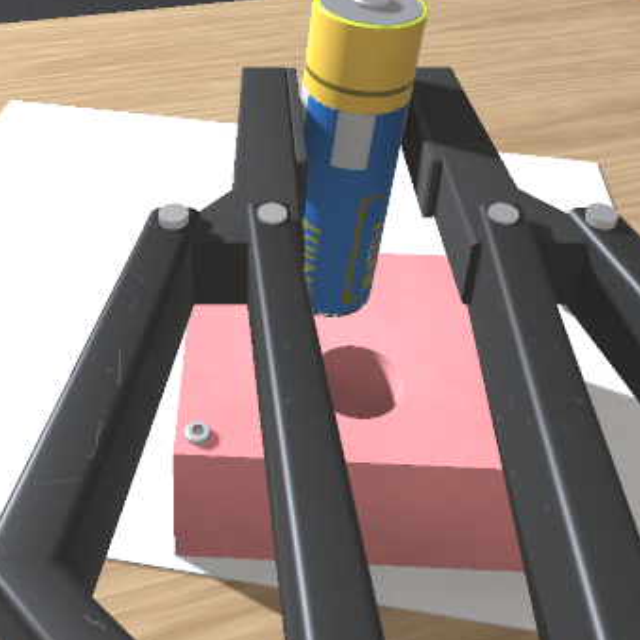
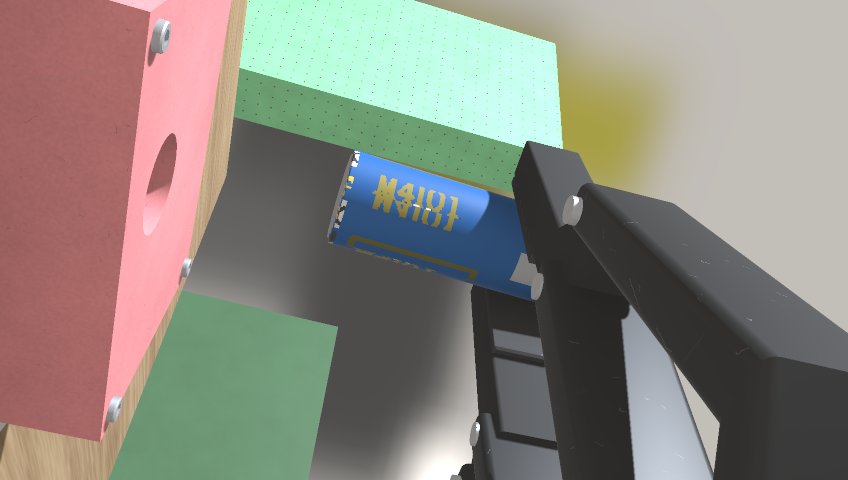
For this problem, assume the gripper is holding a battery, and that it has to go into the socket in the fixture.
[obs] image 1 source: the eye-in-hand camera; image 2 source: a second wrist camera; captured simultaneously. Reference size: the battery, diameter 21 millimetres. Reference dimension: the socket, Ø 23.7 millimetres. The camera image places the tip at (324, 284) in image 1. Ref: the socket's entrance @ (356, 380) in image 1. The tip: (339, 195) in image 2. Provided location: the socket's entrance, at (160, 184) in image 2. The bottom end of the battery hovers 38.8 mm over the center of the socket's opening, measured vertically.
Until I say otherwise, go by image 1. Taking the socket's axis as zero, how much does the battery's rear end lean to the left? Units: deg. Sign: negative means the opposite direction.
-2

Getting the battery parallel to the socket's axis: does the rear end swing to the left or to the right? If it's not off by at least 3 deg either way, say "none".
none

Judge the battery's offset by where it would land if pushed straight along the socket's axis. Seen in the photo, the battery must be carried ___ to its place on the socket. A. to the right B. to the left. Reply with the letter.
A

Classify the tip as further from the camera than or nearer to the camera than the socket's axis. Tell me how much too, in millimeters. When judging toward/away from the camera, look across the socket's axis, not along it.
Nearer, 9 mm

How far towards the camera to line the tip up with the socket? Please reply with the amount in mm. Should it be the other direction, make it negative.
-9
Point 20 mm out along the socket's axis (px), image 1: (365, 324)
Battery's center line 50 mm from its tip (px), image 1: (355, 95)
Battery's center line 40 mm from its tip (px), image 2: (510, 246)
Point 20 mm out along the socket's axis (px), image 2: (249, 206)
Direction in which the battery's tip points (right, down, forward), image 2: [-0.95, -0.28, -0.17]
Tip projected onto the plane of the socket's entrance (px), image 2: (157, 148)
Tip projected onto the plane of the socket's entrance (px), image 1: (311, 399)
